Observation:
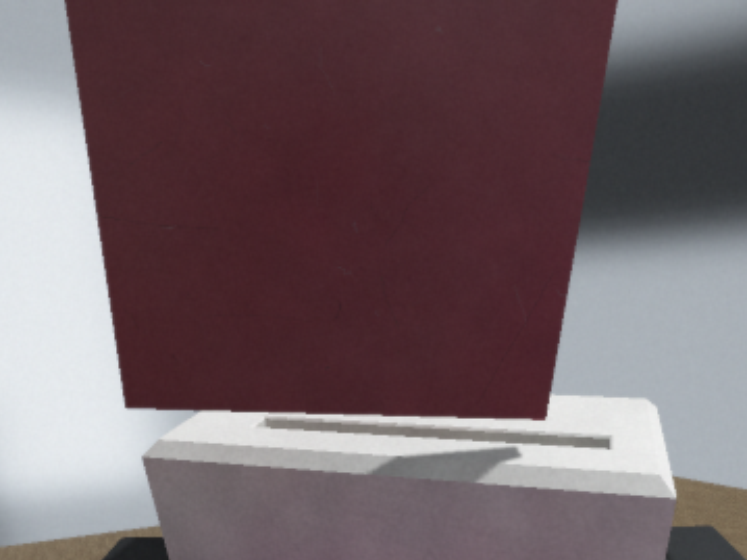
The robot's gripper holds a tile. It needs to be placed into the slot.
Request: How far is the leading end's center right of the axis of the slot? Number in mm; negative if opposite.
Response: -11
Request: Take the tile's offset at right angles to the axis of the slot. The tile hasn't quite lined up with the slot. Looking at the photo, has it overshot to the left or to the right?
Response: It has overshot to the left.
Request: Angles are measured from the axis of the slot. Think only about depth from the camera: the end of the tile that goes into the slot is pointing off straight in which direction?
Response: Toward the camera
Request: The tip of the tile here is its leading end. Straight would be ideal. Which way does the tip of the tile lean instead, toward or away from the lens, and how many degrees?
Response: Toward the lens, 2°
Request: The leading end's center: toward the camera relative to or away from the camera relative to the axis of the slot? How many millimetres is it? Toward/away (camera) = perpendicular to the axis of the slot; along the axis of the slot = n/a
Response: 10 mm toward
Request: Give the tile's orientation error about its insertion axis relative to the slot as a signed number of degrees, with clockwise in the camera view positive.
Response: -20°
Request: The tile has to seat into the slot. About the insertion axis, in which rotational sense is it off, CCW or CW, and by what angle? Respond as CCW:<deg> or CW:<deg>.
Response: CCW:20
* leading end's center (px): [343, 410]
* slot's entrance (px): [422, 430]
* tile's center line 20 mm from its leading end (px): [345, 246]
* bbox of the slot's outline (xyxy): [252, 416, 610, 448]
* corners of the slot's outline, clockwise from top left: [252, 426], [264, 416], [609, 436], [610, 448]
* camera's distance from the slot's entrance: 9.7 cm
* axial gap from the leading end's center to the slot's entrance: 7 mm
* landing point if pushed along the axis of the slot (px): [348, 462]
